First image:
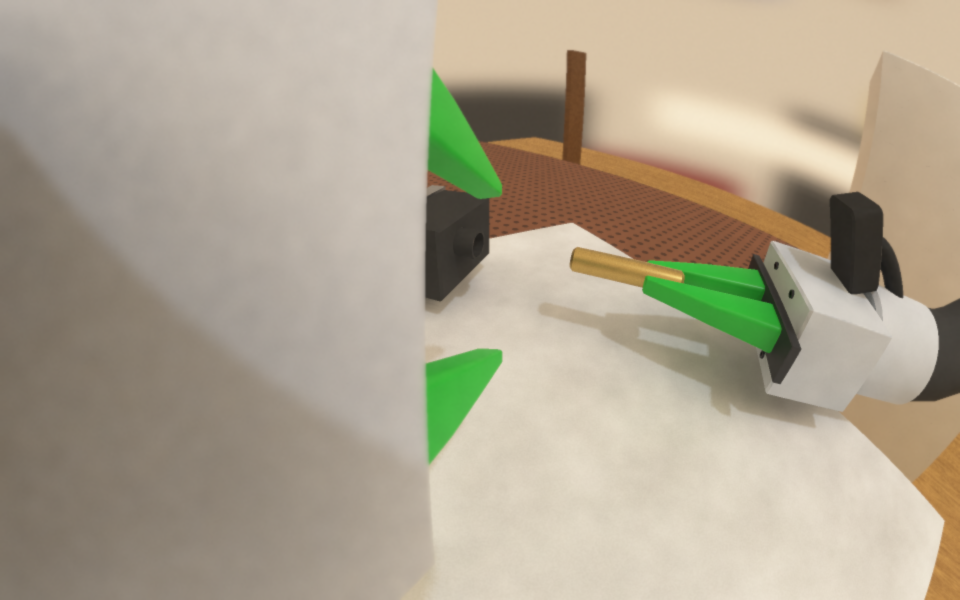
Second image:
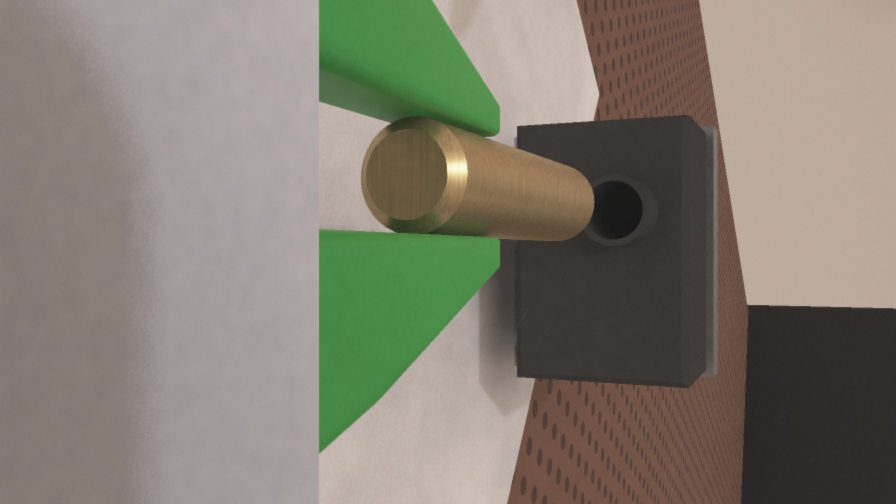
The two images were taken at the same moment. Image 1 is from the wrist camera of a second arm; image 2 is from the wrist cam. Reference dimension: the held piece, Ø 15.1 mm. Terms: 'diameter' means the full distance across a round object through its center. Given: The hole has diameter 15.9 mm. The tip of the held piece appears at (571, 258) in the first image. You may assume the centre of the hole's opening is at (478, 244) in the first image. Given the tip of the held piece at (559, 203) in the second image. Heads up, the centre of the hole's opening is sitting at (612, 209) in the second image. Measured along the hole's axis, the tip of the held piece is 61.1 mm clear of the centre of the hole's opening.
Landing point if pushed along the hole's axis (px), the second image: (624, 215)
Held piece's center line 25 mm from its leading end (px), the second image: (518, 195)
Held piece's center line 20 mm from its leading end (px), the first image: (604, 265)
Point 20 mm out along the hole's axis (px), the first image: (507, 250)
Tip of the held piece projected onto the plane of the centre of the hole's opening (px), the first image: (479, 239)

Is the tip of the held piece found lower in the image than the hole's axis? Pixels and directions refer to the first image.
No

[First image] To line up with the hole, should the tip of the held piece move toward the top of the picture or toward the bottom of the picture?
Down
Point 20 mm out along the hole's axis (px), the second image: (594, 206)
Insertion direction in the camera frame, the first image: [-0.90, -0.23, 0.36]

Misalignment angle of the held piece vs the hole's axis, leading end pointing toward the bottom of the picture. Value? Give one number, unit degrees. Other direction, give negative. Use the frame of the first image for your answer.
0

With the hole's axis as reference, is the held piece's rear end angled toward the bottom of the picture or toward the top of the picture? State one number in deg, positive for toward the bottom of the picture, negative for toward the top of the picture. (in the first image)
0
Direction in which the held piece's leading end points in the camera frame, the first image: [-0.90, -0.23, 0.36]
